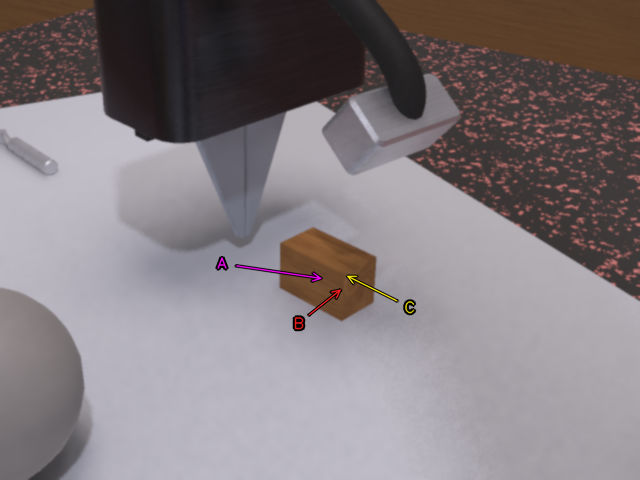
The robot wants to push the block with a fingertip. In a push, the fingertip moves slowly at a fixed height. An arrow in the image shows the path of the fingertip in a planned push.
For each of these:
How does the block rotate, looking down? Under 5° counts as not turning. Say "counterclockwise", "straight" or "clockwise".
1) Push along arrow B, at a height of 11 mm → counterclockwise
